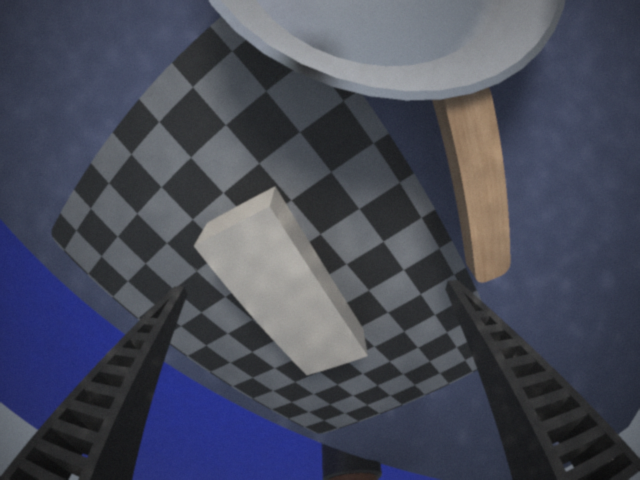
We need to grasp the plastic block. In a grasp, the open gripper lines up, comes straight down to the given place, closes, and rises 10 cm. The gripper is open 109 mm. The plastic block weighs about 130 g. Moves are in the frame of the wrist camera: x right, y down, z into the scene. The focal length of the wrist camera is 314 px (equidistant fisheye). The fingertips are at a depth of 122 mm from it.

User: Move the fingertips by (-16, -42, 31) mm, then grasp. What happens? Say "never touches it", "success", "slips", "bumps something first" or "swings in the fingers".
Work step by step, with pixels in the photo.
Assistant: Open fingertips: (183, 200) and (393, 194)
Their height above the table: 10 mm
Way in: clear.
The fingers overlap it by 15 mm from their tips.
They meet a corner or a slope.
That's too steep for friction to hold.
Answer: slips

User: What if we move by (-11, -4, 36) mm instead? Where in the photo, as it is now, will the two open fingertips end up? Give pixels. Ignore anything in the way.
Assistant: (194, 272) and (401, 268)

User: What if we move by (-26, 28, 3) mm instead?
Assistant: (143, 345) and (382, 349)

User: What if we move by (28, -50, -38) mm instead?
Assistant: (222, 138) and (553, 150)

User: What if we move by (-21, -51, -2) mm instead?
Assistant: (143, 172) and (398, 161)

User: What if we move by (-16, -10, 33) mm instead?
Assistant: (184, 262) and (393, 258)

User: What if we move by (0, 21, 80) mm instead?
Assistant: (236, 303) and (399, 300)

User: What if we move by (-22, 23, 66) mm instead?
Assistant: (198, 309) and (369, 308)

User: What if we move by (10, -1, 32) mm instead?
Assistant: (229, 280) and (439, 274)
